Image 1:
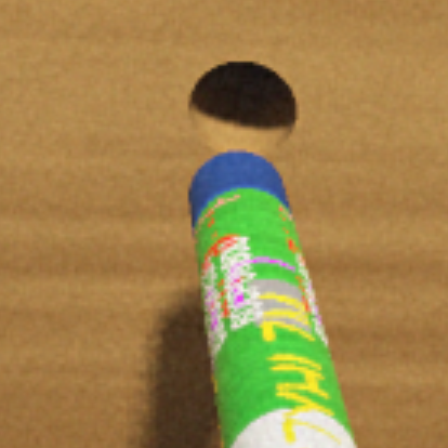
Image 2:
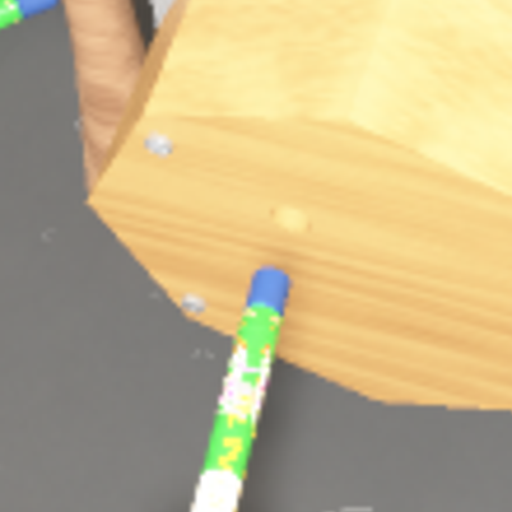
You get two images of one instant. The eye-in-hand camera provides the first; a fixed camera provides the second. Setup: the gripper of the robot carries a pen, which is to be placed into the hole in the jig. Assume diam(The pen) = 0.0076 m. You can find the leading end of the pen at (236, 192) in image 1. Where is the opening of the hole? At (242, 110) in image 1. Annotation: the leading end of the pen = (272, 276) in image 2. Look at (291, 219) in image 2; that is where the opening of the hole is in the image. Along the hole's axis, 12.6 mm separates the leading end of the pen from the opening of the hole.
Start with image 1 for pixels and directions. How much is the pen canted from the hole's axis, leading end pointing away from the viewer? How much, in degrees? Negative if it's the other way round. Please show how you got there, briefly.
Leading end at (236, 192)
30 mm back along its center line: (265, 337)
If it were straight, that would be at (204, 408)
The difference has a component of 73.2 px toward the viewer
At about 12.5 px/mm, that's 73.2 / 12.5 = 5.9 mm
Its tail end leans asin(5.9 / 30) = 11° that way, so its leading end points away from the viewer
Final answer: 11

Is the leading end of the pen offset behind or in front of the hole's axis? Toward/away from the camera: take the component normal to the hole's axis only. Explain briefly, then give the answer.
Image 1: leading end at (236, 192), hole at (242, 110)
Image 2: leading end at (272, 276), hole at (291, 219)
Let g be the gap along the axis, d the offset away from image 1's camera, and s the offset to the right in image 1
s ≈ 0.4 mm
In image 1 it looks 6.5 mm out along the axis: 0.45 g + 0.89 d = 6.5
In image 2 it looks 11.7 mm out along the axis: 0.9 g + 0.44 d - 0.05 s = 11.7
Solving: g = 12.6 mm, d = 1.0 mm
Final answer: behind

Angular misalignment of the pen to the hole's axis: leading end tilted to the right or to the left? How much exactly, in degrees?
left, 6°
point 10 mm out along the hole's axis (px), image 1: (234, 166)
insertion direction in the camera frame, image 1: [0.00, -0.53, 0.85]
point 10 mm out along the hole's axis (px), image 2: (275, 262)
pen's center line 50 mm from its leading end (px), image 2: (220, 483)
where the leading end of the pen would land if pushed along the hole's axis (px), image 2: (292, 222)
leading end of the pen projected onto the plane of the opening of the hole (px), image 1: (246, 120)
